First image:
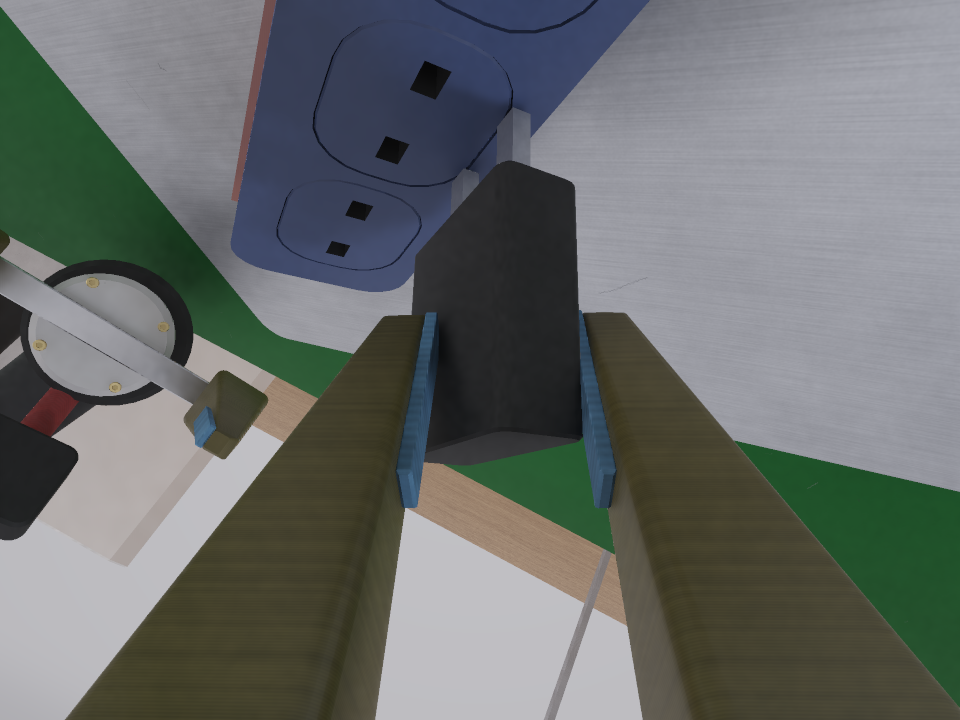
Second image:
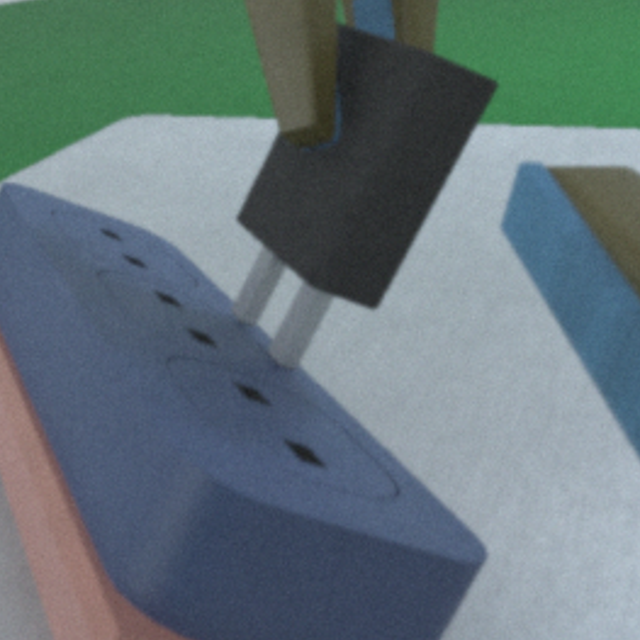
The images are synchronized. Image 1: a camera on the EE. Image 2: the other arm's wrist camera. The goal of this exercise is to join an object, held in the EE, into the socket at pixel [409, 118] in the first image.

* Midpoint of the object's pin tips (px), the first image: x=487, y=149
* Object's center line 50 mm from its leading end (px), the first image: x=482, y=371
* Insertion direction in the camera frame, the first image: [0.02, -0.94, 0.33]
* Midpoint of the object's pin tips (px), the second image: x=260, y=340
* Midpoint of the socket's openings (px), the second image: x=184, y=317
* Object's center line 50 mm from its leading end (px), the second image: x=372, y=121
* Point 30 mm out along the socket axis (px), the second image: x=245, y=184
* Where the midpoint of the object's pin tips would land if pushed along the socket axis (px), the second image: x=259, y=342
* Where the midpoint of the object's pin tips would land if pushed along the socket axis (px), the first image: x=487, y=147
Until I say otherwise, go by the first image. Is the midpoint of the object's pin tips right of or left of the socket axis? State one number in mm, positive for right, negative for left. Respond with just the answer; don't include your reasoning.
16.6
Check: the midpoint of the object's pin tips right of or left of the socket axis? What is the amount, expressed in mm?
Right, 16.6 mm
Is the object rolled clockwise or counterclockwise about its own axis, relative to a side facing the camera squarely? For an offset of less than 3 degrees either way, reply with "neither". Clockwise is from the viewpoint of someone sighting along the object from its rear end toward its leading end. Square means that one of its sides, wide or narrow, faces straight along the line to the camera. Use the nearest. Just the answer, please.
Clockwise
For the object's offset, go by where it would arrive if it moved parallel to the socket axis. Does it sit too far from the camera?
Yes.
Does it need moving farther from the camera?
No.
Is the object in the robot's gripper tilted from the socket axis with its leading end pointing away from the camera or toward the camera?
Toward
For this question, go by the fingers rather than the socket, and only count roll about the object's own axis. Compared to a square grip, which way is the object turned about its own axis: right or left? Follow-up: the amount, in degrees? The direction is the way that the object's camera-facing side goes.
Right, 30 degrees
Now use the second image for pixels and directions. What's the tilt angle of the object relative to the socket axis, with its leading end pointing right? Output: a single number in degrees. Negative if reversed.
-1
